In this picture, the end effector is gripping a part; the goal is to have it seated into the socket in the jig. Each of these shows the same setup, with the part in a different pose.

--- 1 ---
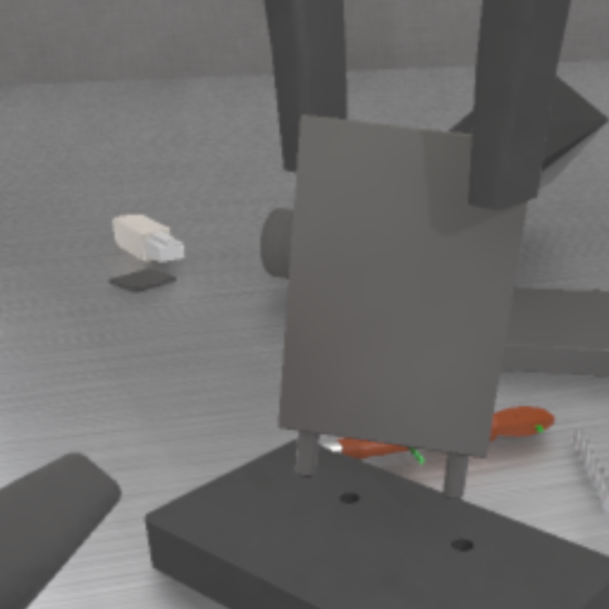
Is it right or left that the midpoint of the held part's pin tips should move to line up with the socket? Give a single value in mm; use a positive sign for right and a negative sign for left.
6
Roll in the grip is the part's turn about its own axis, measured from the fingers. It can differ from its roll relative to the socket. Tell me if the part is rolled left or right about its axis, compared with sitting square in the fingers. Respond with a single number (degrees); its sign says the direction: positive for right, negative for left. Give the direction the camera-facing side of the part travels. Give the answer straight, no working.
30
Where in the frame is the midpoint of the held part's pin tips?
(378, 485)
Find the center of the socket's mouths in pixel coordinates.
(403, 520)
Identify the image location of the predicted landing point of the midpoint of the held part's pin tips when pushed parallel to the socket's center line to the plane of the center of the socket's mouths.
(378, 530)

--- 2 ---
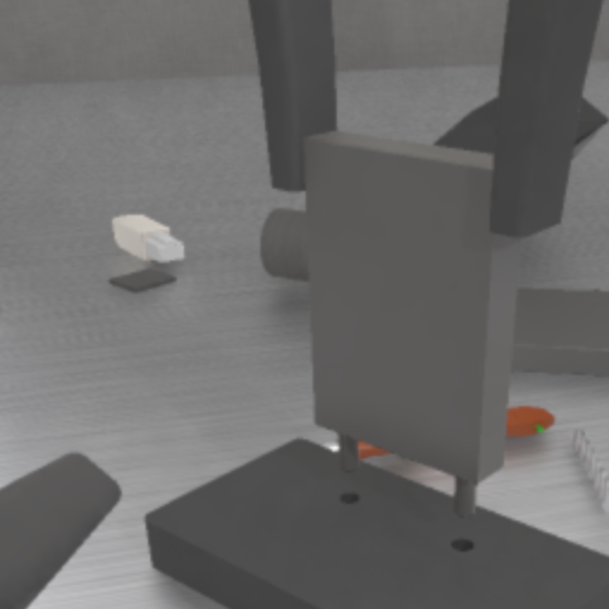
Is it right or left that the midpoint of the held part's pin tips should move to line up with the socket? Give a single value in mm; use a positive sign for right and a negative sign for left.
0
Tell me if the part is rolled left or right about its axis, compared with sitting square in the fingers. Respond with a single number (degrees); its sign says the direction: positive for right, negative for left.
0
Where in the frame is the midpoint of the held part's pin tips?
(404, 489)
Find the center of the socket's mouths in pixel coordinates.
(403, 520)
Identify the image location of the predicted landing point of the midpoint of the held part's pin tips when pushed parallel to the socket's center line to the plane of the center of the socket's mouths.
(403, 520)

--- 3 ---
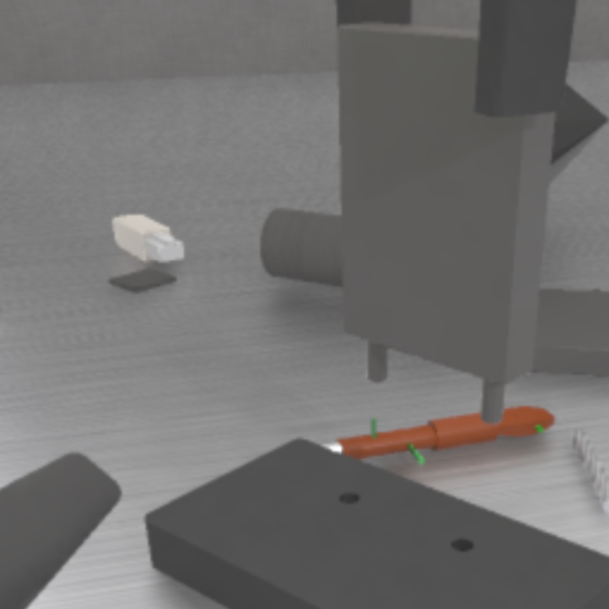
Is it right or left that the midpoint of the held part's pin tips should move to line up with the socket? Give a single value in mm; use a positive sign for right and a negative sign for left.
-6
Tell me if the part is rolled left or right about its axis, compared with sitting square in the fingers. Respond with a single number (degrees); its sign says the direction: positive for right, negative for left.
20
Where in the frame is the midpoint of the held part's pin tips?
(431, 399)
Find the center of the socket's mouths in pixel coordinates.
(403, 520)
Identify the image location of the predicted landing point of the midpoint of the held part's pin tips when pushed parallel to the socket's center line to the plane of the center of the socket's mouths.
(428, 502)

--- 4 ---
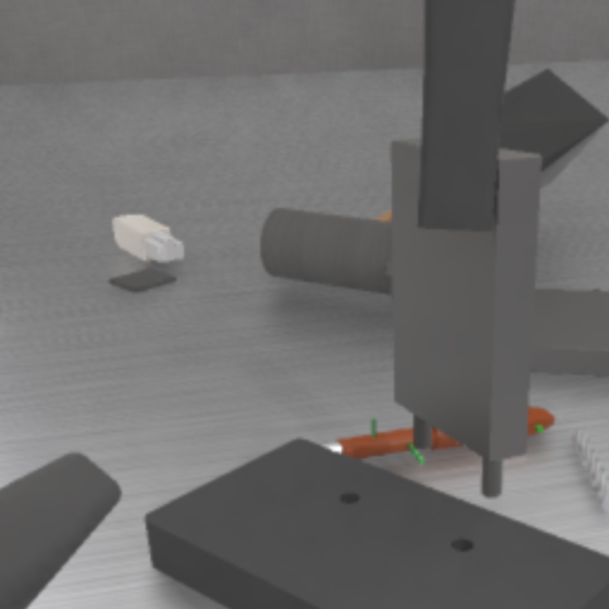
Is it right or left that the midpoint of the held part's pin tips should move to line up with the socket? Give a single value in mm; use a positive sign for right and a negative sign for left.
-12
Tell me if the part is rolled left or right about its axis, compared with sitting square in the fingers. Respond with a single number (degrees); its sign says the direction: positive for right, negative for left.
32
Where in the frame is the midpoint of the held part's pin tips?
(455, 470)
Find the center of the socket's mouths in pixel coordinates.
(403, 520)
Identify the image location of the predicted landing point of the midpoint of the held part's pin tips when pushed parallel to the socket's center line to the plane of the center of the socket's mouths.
(454, 486)

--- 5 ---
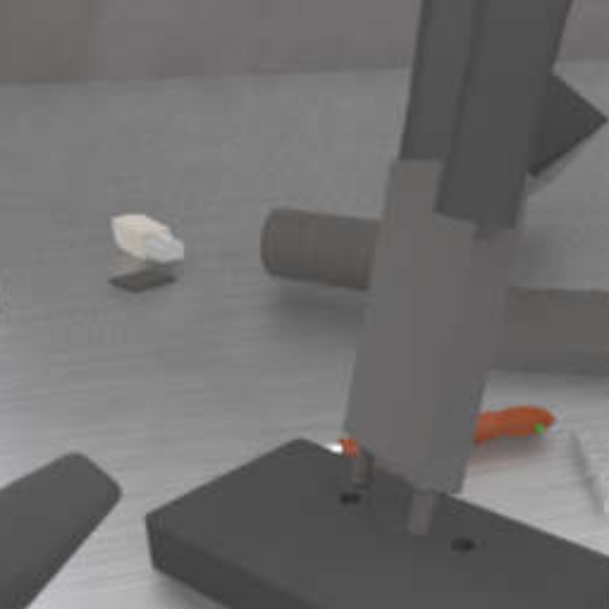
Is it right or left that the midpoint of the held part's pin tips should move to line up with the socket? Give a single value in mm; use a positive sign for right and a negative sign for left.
4
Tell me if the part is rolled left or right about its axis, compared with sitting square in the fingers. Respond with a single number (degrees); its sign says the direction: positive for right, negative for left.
14
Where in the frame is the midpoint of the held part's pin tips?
(387, 508)
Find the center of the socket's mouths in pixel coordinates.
(403, 520)
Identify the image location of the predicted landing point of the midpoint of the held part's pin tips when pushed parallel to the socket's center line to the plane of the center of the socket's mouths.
(387, 529)

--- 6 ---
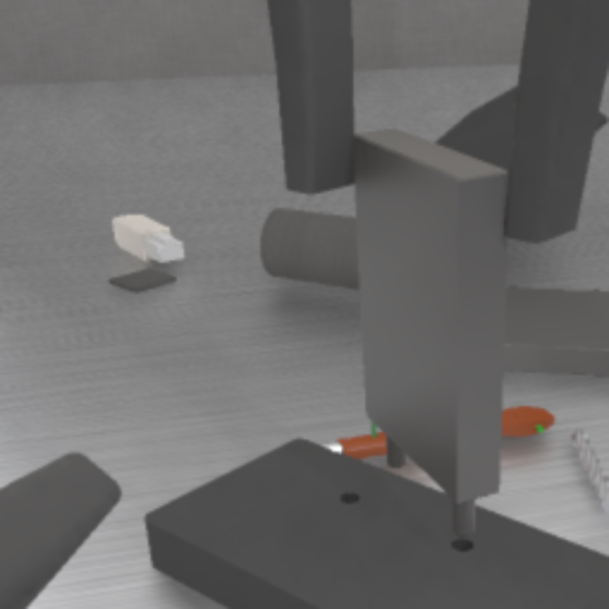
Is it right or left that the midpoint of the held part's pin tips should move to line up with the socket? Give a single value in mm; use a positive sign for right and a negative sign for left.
-5
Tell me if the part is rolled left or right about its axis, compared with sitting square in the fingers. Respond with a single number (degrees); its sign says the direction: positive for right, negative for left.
-27
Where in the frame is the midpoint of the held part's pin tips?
(428, 496)
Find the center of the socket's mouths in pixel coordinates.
(403, 520)
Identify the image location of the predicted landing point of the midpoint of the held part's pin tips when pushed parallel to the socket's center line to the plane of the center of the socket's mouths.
(427, 529)

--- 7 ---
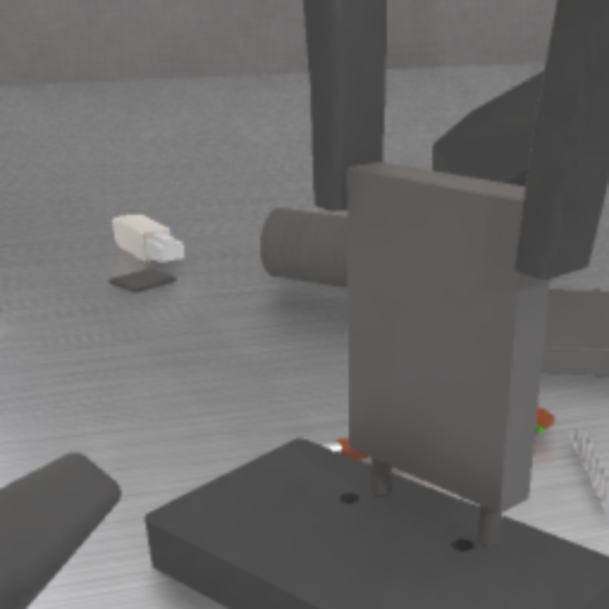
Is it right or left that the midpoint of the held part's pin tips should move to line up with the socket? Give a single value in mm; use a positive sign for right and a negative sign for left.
-7
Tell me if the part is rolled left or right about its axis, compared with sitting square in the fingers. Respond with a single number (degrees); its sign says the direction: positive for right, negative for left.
0
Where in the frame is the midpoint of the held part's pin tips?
(432, 517)
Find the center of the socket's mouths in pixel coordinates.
(403, 520)
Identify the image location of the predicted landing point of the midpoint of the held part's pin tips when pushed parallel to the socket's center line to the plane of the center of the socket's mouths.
(432, 526)

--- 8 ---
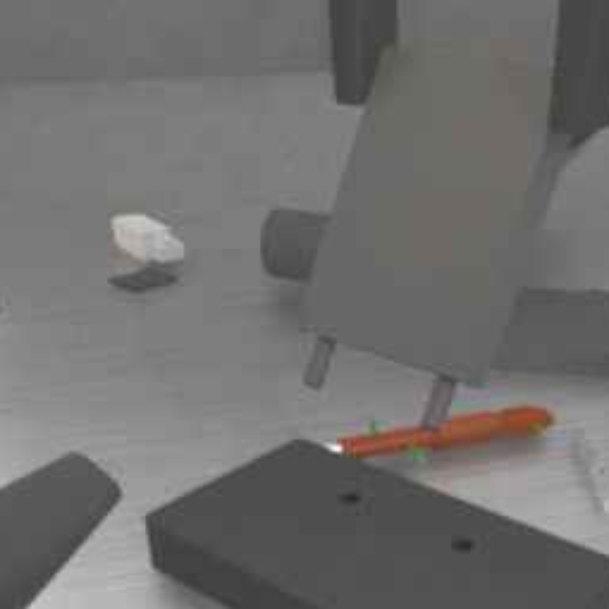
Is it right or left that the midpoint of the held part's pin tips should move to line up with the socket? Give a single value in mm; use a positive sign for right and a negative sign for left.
8
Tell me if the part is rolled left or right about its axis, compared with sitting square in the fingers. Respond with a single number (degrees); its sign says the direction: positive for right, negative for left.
0
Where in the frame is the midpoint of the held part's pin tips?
(368, 407)
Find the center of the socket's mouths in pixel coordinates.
(403, 520)
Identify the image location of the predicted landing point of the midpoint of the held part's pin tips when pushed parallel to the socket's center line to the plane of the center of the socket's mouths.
(369, 521)
